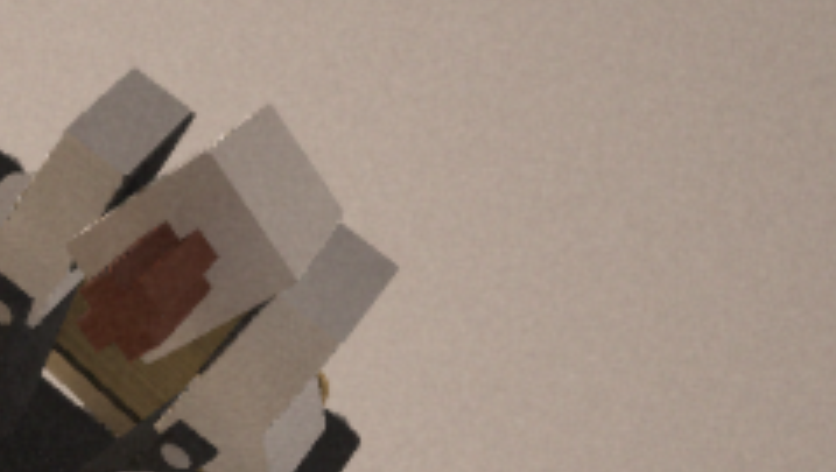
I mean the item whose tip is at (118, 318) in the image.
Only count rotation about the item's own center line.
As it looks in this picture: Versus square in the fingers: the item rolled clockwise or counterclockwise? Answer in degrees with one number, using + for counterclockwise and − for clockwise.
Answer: -19
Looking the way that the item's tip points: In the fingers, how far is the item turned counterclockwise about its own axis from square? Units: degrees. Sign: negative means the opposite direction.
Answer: 19
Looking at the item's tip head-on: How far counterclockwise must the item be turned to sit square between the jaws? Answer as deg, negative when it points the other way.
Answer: 19
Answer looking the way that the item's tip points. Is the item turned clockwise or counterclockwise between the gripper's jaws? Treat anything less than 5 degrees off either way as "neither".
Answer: counterclockwise
